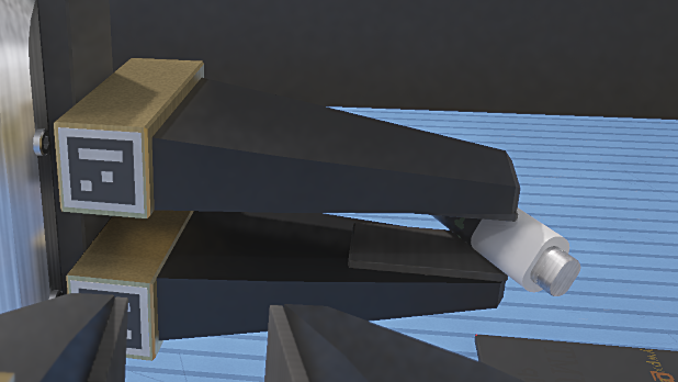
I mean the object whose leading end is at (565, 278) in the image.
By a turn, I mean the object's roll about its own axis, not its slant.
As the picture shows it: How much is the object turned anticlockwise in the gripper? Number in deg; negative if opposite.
-28
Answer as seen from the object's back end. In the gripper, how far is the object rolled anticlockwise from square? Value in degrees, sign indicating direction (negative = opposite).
28
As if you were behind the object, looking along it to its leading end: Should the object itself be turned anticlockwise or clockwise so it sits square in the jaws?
Clockwise
